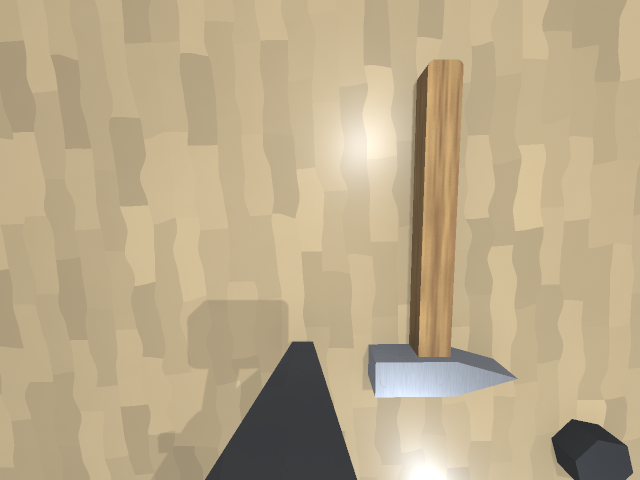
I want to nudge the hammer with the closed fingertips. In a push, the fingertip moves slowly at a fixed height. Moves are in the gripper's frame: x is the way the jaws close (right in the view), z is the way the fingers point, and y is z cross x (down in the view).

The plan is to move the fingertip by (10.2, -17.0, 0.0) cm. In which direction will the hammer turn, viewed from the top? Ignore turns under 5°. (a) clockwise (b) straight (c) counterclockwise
a

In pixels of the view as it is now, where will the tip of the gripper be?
(471, 72)

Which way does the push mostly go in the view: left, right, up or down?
up

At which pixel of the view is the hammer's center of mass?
(426, 351)

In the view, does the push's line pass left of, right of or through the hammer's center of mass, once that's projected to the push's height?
Left of it
